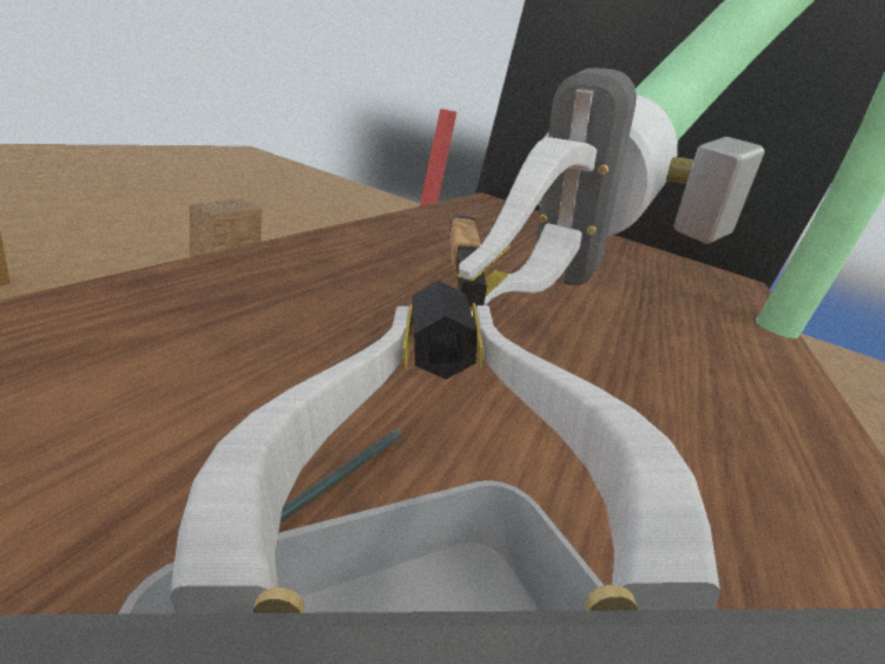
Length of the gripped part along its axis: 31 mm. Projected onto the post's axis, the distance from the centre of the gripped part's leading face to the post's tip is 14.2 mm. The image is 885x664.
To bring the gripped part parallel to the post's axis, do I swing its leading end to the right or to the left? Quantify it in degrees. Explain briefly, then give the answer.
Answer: Leading end at [438, 308]
30 mm back along its center line: [445, 348]
If it were straight, that would be at [438, 347]
The difference has a component of 7.2 px to the right
At about 3.36 px/mm, that's 7.2 / 3.36 = 2.1 mm
Its back end leans asin(2.1 / 30) = 4° that way, so its leading end points to the left
Answer: right, 4°
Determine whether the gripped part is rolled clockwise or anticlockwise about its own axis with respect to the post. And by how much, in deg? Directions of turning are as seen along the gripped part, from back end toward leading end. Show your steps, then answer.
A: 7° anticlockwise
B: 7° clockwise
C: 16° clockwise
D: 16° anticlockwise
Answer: Across its leading end, its midline runs from [412, 309] to [464, 307]
Matched to the post, that would run from [412, 306] to [464, 310]
So it's rolled about 7° anticlockwise
Answer: A
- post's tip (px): [473, 295]
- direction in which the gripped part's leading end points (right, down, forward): [-0.07, -0.44, 0.90]
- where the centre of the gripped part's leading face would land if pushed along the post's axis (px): [439, 293]
